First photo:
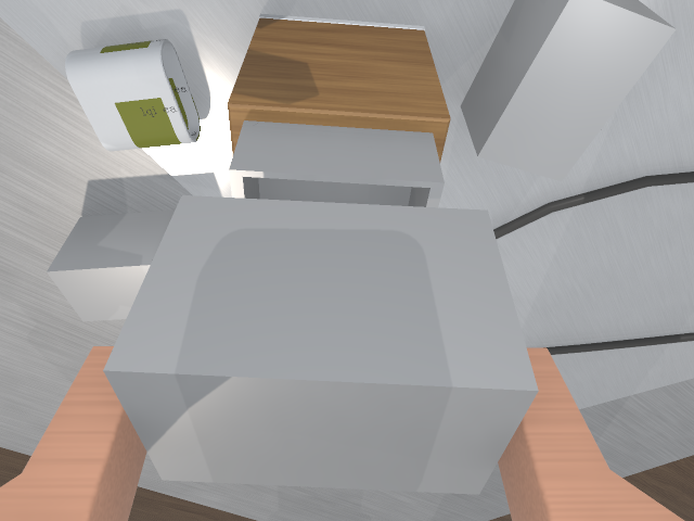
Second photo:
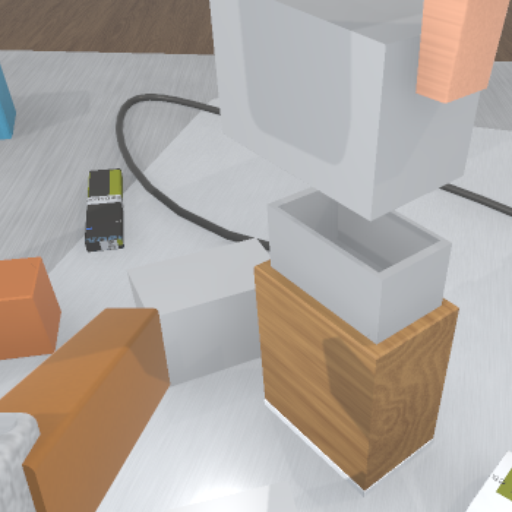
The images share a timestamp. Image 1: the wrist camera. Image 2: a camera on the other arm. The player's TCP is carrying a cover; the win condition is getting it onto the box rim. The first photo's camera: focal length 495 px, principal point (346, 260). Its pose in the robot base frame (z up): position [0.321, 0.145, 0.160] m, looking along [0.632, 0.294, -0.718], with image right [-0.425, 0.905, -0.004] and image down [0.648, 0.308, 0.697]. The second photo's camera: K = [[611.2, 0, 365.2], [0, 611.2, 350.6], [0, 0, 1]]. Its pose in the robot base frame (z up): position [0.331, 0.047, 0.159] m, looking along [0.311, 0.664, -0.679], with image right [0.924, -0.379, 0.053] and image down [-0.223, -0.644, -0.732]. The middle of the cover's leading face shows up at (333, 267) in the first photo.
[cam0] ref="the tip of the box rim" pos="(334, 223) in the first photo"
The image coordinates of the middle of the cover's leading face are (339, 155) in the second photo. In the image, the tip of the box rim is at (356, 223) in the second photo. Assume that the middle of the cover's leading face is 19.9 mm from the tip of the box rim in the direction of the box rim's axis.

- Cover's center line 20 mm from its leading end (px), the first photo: (326, 363)
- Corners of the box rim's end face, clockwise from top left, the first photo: (228, 169), (444, 182), (423, 268), (238, 258)
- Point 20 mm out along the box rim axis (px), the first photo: (332, 292)
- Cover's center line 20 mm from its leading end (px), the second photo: (343, 61)
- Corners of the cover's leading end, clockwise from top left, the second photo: (222, 134), (317, 104), (463, 176), (370, 222)
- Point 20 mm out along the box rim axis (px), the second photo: (360, 146)
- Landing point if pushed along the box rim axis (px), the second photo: (338, 231)
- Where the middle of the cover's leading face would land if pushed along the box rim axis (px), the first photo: (335, 199)

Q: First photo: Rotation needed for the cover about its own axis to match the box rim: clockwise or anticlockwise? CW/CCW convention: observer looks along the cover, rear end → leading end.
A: Clockwise

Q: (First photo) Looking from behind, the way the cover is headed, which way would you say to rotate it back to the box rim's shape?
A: Clockwise.

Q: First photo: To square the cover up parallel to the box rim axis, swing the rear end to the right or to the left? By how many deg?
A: 1 deg right

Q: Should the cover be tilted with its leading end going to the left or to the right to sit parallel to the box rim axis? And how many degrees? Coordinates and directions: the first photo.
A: 1 deg left

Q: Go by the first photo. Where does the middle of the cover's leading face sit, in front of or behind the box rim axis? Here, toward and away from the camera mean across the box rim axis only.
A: In front

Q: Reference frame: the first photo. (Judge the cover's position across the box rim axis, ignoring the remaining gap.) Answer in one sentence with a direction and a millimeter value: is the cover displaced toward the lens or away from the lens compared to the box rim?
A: It is displaced 6.5 mm toward the lens.

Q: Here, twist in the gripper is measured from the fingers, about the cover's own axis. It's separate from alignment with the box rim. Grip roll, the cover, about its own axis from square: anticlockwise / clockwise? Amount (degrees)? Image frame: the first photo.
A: 0 deg

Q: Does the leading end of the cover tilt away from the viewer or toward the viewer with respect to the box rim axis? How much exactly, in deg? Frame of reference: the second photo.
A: 1 deg away

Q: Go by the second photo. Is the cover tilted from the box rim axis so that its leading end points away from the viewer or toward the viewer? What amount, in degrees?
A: 1 deg away
